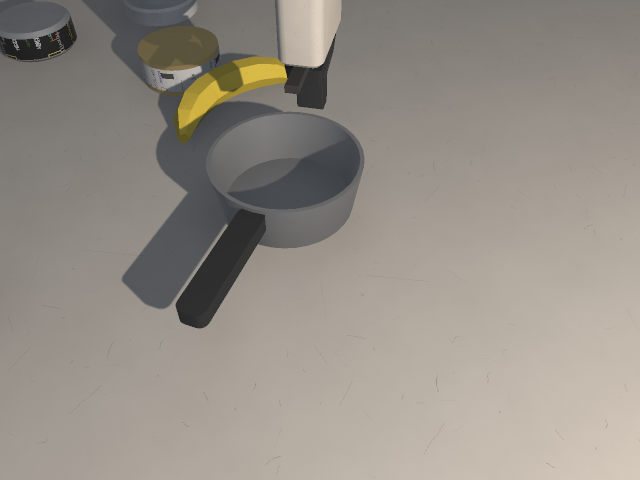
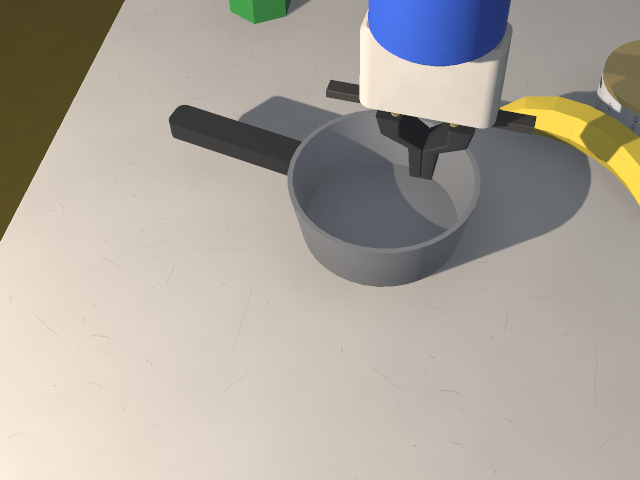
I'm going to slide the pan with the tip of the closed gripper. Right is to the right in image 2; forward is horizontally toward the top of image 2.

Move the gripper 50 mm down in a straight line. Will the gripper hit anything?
No.
